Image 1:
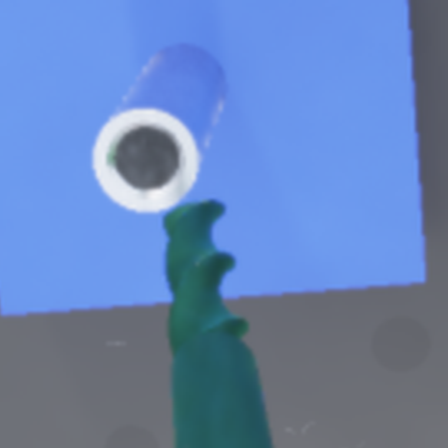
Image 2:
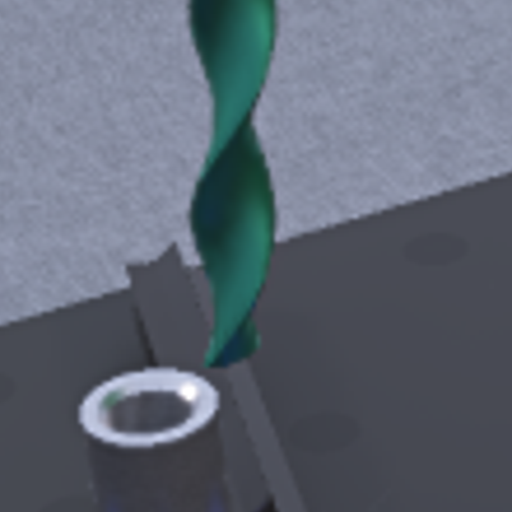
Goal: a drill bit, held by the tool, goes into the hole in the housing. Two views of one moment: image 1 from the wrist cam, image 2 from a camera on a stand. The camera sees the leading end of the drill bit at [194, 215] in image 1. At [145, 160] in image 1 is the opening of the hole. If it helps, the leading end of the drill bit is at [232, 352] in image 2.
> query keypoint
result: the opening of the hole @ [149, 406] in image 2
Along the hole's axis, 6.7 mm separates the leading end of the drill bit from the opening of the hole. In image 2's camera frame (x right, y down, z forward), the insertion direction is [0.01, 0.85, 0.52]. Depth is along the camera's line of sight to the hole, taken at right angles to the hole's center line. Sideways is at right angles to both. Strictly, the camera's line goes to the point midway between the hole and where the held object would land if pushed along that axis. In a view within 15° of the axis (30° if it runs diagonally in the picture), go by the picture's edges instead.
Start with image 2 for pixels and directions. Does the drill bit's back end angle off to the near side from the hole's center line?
no
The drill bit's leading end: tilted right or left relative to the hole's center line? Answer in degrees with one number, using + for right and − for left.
-6.3
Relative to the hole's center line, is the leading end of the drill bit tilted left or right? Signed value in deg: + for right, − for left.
-6.3
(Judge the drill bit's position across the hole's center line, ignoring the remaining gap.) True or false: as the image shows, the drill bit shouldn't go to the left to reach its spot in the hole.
False
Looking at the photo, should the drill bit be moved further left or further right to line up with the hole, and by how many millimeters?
Further left, 11.4 mm
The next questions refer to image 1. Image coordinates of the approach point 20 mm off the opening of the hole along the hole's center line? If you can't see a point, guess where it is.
[129, 192]
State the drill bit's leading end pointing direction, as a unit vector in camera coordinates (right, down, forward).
[0.00, -0.38, 0.92]
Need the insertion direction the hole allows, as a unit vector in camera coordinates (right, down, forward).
[0.14, -0.38, 0.92]
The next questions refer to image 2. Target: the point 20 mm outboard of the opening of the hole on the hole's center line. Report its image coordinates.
[129, 274]
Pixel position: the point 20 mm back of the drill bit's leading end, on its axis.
[232, 210]
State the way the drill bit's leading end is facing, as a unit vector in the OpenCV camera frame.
[-0.08, 0.90, 0.43]
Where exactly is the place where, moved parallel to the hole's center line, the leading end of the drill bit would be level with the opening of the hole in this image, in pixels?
[237, 395]
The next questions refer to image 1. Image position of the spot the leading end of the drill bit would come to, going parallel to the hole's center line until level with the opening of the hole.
[198, 204]
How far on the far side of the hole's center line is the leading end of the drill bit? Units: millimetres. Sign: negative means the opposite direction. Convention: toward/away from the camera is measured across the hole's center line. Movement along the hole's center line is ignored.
3.3
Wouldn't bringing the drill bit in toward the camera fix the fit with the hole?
Yes
